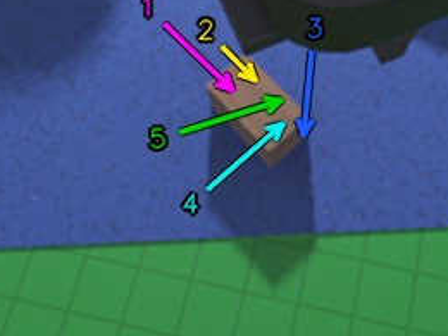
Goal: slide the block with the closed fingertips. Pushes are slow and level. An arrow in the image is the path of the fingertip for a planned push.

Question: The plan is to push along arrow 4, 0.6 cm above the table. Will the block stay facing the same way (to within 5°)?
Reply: No
